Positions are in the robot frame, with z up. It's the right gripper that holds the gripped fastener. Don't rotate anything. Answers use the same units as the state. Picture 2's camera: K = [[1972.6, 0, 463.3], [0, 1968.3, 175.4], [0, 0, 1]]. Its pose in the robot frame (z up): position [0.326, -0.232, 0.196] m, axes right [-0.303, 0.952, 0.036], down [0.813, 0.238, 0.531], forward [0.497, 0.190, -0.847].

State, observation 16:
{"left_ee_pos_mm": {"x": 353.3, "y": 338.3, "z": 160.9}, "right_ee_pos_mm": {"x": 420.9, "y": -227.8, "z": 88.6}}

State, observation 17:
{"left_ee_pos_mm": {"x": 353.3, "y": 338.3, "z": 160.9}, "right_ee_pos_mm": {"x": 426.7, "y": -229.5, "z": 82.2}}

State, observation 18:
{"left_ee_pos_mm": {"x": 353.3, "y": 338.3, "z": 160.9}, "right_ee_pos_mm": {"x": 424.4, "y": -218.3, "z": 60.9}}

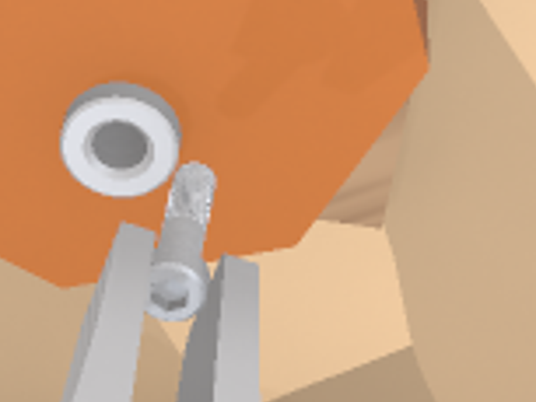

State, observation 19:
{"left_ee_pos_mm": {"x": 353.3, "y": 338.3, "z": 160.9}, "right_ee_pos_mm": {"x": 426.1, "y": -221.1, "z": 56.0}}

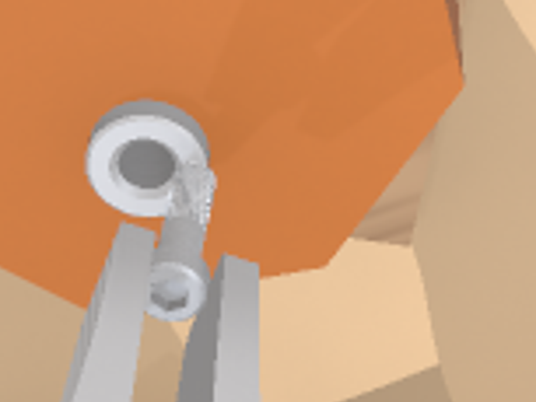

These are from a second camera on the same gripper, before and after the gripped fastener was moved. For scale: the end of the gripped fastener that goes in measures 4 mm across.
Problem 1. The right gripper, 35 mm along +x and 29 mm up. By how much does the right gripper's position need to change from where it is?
{"x": 35.0, "y": 0.0, "z": 29.0}
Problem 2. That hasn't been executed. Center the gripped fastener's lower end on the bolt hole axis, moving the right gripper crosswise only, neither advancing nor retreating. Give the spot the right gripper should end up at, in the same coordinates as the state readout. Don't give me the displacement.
{"x": 426.5, "y": -225.8, "z": 56.0}
